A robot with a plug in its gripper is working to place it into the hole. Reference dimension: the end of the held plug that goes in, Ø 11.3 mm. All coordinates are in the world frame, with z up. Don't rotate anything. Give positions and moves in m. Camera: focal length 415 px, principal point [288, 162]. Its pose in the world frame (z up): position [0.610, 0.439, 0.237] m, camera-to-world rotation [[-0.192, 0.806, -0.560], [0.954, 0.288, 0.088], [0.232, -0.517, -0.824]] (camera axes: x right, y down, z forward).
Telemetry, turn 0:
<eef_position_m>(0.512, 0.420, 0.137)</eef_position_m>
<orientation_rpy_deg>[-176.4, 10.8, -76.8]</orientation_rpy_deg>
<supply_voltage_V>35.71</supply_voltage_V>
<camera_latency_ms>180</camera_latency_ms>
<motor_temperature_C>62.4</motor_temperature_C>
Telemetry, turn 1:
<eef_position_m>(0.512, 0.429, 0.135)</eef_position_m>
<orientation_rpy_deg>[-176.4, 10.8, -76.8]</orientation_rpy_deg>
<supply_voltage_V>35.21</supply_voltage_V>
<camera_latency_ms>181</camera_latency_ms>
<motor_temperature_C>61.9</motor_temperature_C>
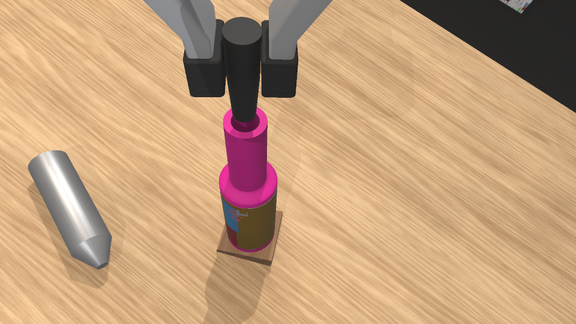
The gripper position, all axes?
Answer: (0.512, 0.429, 0.135)
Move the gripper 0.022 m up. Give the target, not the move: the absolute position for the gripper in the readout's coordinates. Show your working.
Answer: Now at (0.512, 0.429, 0.135)
Move by (0.000, 0.000, 0.022)
x: 0.512 + 0.000 = 0.512
y: 0.429 + 0.000 = 0.429
z: 0.135 + 0.022 = 0.157
So: (0.512, 0.429, 0.157)
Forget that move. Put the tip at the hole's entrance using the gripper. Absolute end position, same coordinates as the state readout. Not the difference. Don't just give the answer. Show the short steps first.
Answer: Now at (0.512, 0.429, 0.135)
Move by (-0.002, 0.001, -0.007)
x: 0.512 - 0.002 = 0.510
y: 0.429 + 0.001 = 0.430
z: 0.135 - 0.007 = 0.128
So: (0.510, 0.430, 0.128)
